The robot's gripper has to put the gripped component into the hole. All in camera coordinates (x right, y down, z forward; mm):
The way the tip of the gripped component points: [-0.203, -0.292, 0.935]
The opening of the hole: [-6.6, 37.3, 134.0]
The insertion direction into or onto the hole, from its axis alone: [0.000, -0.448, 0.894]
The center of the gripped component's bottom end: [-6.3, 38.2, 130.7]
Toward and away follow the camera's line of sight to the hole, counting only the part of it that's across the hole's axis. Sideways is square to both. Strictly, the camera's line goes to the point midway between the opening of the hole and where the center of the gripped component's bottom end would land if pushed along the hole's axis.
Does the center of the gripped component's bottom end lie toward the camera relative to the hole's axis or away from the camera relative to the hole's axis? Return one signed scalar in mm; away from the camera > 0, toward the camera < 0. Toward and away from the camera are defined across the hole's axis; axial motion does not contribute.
-0.7
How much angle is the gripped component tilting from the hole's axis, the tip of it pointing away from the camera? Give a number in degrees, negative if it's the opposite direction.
10.1
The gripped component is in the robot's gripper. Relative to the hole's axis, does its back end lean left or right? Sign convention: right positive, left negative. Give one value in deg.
11.0
